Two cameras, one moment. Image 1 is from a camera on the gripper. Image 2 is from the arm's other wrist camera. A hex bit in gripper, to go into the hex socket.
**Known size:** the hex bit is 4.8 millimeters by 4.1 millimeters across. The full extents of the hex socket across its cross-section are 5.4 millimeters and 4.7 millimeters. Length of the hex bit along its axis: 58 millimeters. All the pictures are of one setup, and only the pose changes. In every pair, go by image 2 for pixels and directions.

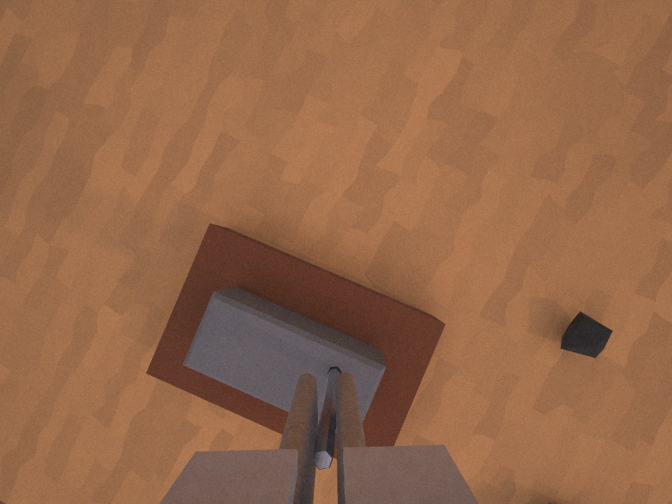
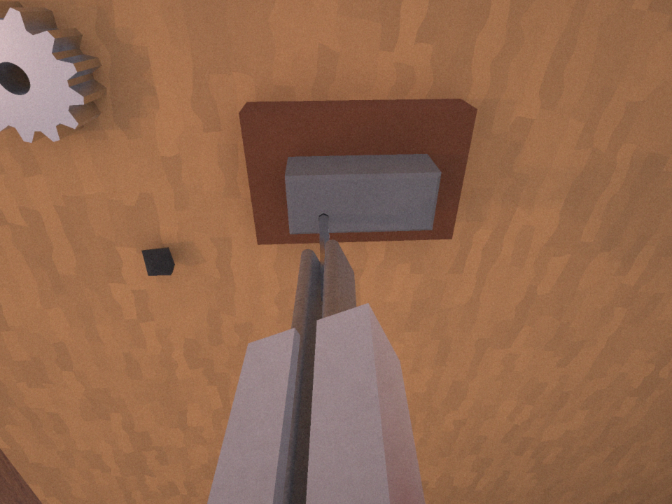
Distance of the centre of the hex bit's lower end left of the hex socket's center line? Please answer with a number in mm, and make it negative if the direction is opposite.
0.0
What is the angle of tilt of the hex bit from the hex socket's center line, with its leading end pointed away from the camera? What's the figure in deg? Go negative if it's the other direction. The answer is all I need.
0
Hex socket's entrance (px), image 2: [323, 218]
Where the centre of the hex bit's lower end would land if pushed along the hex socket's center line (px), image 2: [323, 217]

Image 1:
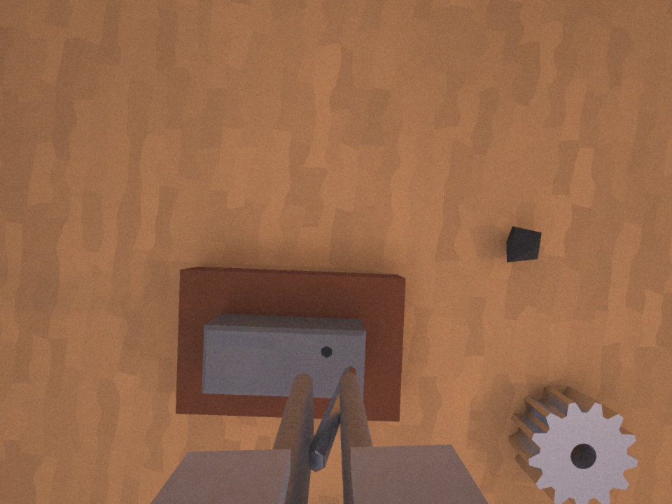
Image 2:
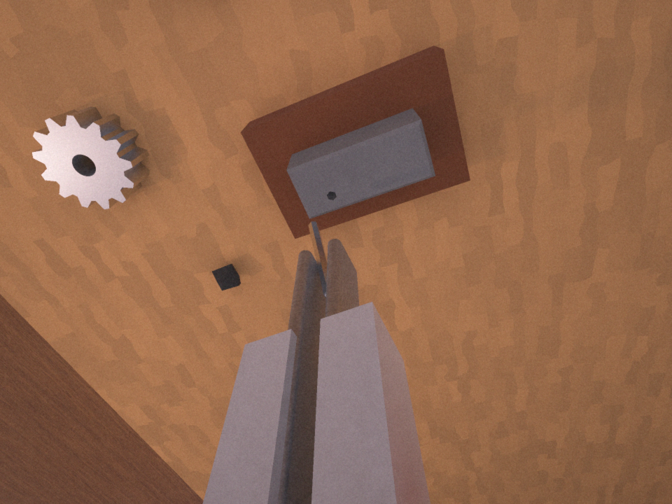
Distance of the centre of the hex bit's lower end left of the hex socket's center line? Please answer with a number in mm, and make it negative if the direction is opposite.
8.0
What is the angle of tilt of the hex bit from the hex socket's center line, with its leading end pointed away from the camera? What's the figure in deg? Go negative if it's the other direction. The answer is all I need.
5
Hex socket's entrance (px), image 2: [331, 195]
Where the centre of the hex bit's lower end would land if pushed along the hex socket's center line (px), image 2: [316, 202]

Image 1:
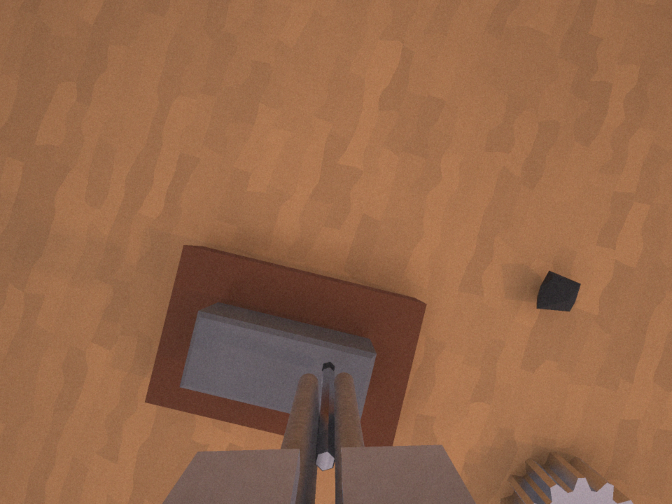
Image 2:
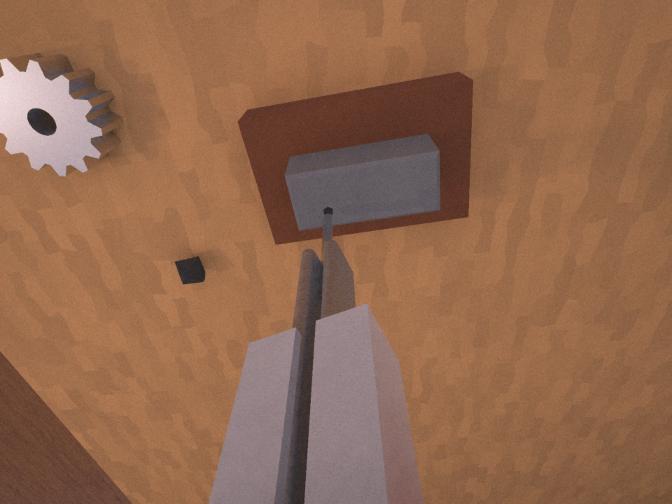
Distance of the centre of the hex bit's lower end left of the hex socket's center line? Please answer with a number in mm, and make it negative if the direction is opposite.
0.0
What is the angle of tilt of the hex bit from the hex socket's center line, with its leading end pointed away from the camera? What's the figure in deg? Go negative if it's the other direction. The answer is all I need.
0
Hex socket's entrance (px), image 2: [328, 211]
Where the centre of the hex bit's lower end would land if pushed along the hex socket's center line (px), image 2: [328, 211]

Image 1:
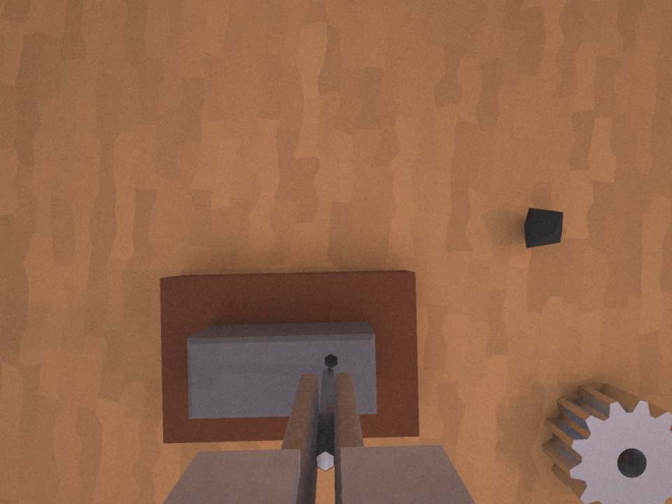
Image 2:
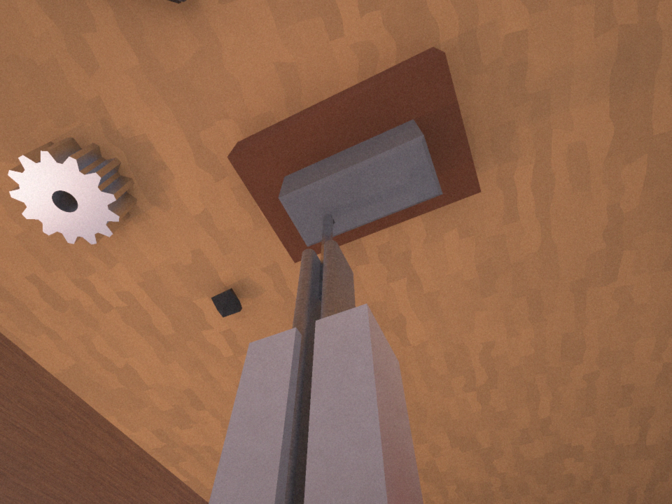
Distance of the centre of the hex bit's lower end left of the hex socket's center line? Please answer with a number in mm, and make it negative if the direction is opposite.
0.8
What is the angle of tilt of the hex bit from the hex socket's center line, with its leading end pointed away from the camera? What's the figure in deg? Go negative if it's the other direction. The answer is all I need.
0
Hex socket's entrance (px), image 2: [329, 222]
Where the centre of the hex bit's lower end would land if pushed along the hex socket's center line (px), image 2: [328, 214]

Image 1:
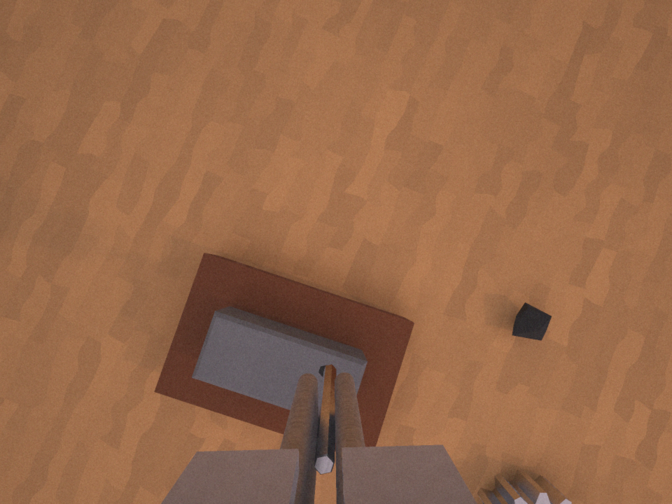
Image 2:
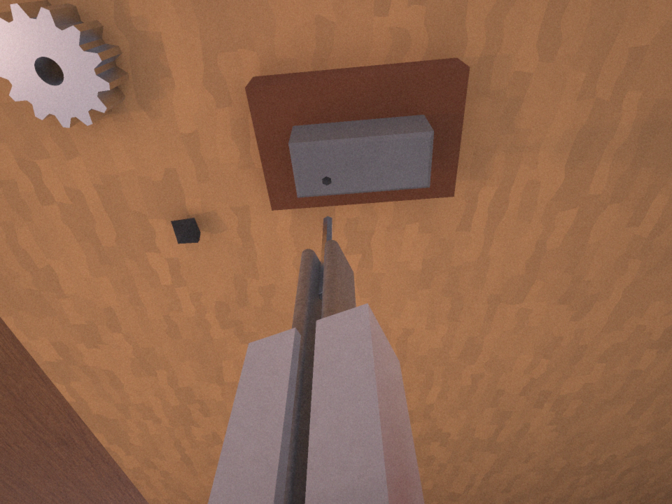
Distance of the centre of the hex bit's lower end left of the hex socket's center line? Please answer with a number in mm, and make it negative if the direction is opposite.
-1.1
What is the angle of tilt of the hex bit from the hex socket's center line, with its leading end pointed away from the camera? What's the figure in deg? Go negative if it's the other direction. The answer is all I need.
6
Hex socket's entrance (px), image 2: [326, 181]
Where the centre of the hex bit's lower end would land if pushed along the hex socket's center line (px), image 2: [328, 193]
